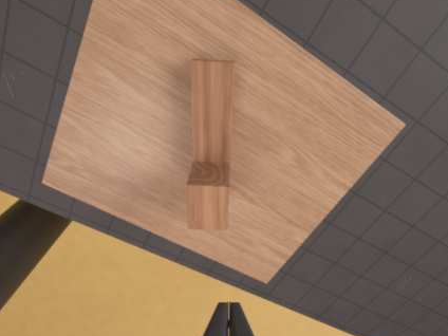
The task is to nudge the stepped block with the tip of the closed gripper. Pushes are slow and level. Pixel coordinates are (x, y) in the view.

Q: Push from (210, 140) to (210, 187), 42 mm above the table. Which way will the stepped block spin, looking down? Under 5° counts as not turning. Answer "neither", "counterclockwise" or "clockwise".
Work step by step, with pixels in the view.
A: In the view, it goes mostly down.
The center of mass is at (210, 168). Projected to the push's height, it's at (209, 174).
The push's line passes through the center of mass.
Pushing down, through the center of mass, slides it with almost no turn.
Answer: neither
